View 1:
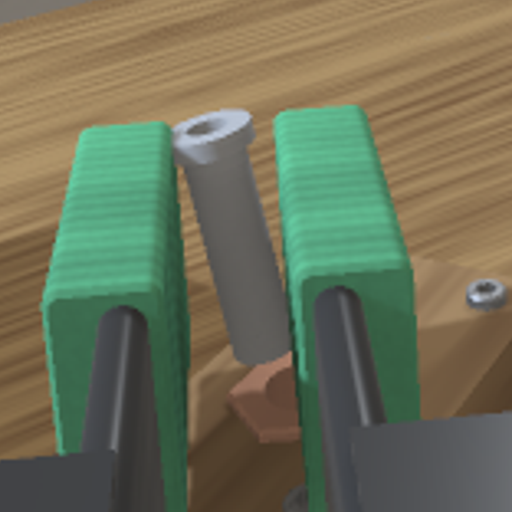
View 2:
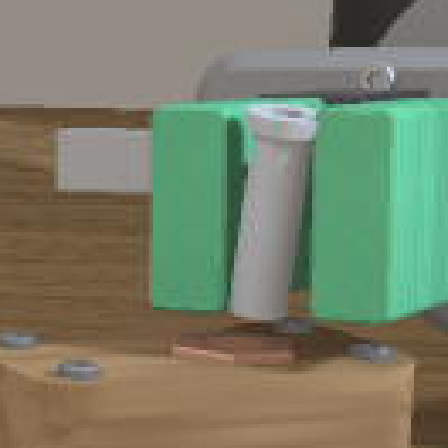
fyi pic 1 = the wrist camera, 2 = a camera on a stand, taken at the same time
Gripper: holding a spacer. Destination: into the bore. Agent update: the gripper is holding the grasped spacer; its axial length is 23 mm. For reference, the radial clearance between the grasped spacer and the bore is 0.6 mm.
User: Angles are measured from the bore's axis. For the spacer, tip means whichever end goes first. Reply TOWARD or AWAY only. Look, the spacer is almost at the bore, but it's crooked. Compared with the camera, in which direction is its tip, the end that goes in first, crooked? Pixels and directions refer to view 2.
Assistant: AWAY
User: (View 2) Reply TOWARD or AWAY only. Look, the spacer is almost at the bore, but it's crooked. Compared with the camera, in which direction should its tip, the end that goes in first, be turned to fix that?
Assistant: TOWARD
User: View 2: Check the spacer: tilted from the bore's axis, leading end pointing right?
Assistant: no
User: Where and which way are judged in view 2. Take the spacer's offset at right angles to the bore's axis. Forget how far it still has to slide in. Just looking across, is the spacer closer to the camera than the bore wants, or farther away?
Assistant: closer
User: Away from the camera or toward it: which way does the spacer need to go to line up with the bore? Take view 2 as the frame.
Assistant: away
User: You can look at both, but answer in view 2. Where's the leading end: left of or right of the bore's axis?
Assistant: right
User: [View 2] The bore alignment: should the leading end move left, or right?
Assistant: left
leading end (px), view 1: [265, 346]
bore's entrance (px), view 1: [302, 386]
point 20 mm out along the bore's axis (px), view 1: [277, 200]
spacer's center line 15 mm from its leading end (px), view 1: [228, 206]
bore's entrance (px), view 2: [232, 342]
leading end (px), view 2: [257, 311]
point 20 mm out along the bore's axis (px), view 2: [242, 171]
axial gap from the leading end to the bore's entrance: 4 mm
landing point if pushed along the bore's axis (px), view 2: [255, 347]
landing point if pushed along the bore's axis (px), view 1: [270, 385]
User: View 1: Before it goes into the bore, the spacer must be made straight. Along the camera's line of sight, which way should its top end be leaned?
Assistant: Toward the camera
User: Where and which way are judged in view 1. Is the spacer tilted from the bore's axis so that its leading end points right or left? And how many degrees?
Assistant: 7° right
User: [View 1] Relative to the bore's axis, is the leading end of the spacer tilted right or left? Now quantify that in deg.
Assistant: 7° right
